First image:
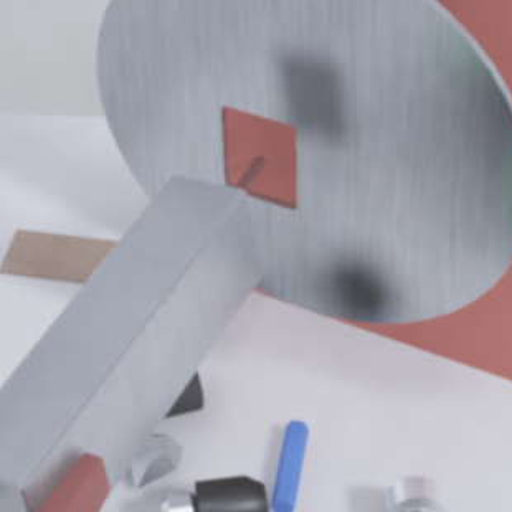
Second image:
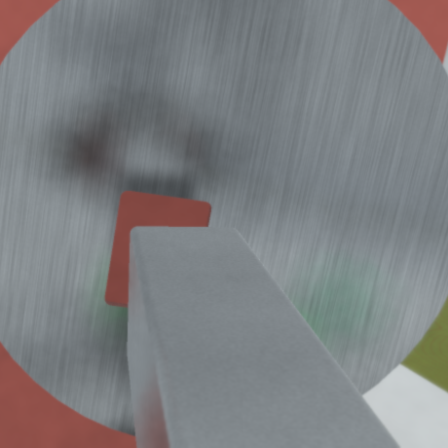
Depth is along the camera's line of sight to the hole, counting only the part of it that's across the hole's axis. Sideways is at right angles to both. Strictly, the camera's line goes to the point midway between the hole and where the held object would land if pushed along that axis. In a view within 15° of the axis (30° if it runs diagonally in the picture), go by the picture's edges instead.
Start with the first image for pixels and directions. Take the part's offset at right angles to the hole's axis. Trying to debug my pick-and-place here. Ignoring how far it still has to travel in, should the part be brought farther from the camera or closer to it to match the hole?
Farther
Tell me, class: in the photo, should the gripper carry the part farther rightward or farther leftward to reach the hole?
It should carry it farther leftward.
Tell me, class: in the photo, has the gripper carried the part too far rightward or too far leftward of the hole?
It has carried it too far rightward.
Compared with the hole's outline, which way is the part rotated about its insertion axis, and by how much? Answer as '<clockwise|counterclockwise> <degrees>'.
counterclockwise 8
